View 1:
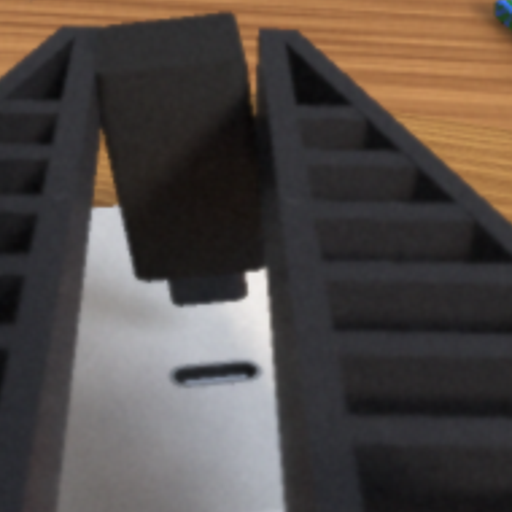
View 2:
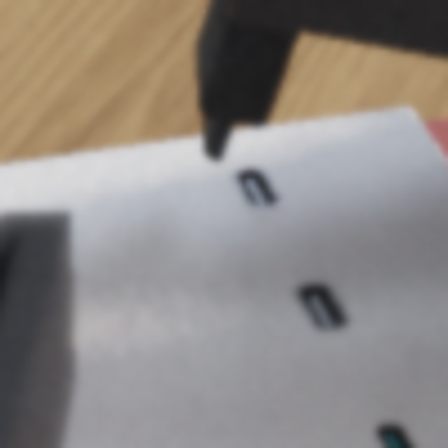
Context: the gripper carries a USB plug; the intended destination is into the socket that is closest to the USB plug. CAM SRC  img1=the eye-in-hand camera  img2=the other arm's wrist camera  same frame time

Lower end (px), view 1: (209, 296)
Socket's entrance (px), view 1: (215, 373)
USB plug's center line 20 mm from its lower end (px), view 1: (186, 158)
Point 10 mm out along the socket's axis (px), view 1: (217, 290)
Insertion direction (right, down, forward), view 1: [-0.01, 0.92, 0.39]
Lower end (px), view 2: (211, 141)
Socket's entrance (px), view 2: (256, 187)
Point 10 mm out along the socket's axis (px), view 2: (254, 107)
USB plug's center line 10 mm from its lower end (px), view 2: (237, 67)
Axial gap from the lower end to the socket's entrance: 6 mm
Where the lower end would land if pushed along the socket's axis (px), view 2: (214, 193)
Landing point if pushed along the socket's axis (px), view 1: (209, 348)
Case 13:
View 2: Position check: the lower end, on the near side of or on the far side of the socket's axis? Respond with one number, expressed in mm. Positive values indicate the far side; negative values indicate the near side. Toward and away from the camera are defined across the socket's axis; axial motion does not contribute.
-1
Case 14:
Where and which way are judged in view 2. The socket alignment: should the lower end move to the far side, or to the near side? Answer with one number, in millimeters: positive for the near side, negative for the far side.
-1
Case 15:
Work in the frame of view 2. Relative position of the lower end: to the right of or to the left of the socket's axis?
Left
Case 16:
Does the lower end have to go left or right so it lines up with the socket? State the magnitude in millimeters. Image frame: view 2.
5 mm right
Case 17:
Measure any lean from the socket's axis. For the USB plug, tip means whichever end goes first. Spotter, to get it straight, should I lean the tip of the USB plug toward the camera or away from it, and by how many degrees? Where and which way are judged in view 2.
Toward the camera, 7°
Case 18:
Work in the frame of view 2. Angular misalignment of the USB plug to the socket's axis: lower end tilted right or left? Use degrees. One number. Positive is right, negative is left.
-18
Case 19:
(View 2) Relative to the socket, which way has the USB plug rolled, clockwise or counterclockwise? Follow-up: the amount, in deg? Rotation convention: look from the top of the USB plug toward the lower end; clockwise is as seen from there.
11° clockwise
